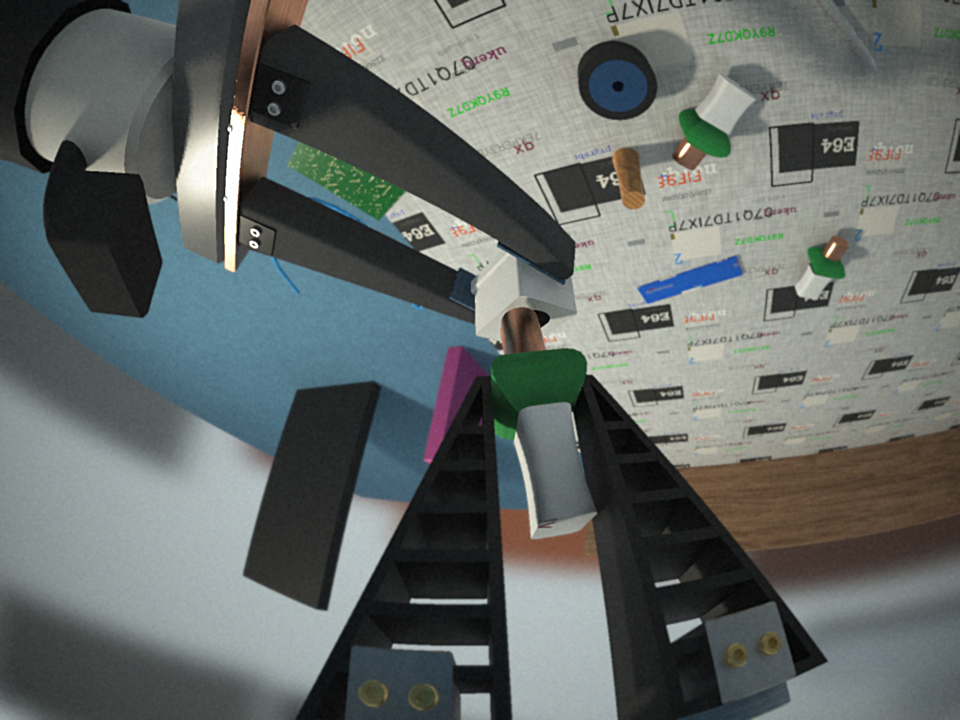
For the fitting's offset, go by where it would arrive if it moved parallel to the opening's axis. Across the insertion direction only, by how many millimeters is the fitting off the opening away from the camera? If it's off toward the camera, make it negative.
-8.5 mm

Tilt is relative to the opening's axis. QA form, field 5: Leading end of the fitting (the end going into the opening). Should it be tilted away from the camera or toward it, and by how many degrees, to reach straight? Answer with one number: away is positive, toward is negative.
-10°

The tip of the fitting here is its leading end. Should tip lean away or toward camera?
toward

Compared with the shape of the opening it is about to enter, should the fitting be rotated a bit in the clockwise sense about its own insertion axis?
Yes

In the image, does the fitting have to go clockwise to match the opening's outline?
Yes.

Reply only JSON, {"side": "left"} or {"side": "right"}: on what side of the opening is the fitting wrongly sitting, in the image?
{"side": "left"}

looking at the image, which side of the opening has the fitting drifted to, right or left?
left

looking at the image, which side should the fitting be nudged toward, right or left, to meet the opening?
right

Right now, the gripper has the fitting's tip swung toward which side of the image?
Left

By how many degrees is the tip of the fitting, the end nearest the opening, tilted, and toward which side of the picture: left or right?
7° to the left
